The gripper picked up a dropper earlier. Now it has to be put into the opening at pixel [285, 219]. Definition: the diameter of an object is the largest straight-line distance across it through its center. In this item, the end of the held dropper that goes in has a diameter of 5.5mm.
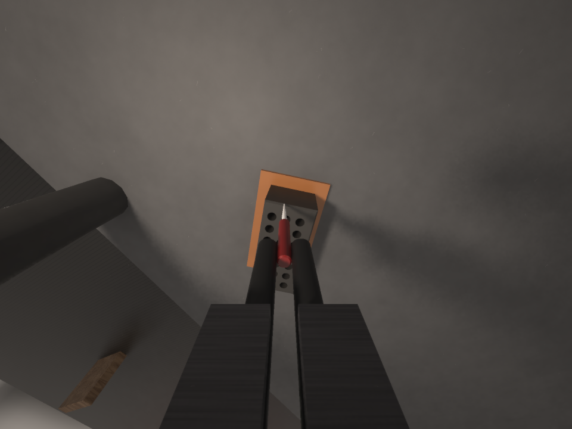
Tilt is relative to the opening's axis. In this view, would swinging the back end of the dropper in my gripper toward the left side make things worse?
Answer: No

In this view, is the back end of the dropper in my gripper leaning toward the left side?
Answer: No

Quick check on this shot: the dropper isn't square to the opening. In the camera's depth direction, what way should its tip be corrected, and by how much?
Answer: Toward the camera, 4°

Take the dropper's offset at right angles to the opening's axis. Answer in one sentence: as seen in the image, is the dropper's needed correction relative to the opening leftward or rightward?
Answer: Its needed correction is rightward.

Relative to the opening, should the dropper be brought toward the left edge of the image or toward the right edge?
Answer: It should be brought toward the right edge.

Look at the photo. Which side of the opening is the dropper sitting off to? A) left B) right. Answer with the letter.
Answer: A

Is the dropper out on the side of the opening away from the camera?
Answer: No
